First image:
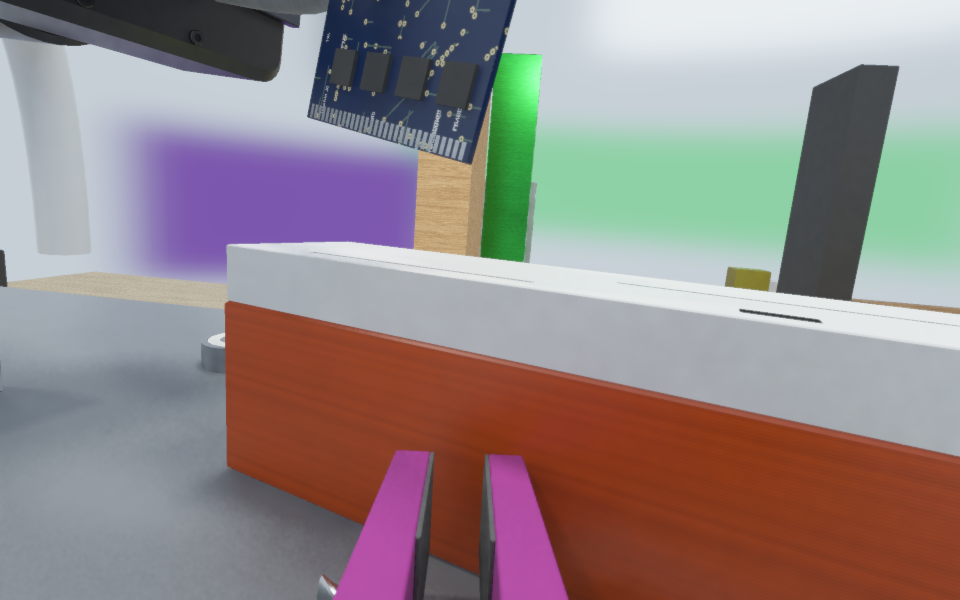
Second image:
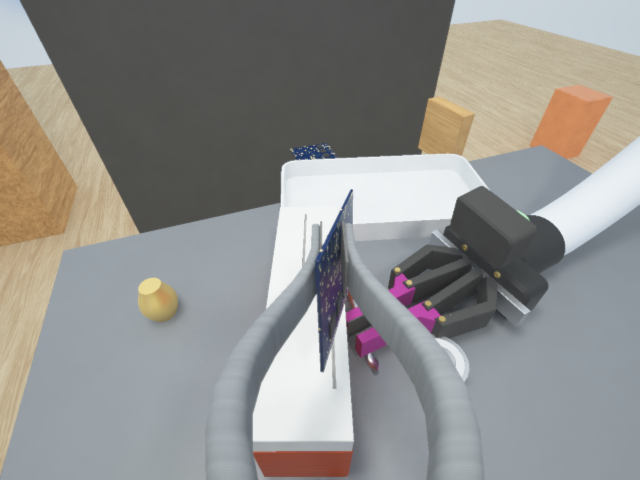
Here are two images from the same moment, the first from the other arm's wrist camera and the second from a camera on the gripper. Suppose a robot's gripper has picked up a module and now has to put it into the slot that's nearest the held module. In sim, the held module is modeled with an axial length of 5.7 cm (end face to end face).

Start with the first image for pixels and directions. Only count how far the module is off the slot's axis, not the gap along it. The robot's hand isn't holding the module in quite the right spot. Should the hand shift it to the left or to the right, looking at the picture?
It should shift it to the right.

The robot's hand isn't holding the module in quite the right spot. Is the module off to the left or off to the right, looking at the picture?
It's off to the left.

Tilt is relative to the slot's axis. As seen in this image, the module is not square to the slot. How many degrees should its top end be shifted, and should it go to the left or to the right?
11 degrees, to the left

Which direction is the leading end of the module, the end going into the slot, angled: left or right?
left

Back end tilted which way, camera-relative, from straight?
Toward the camera.

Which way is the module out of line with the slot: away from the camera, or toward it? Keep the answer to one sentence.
It is out of line away from the camera.

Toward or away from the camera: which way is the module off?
Away from the camera
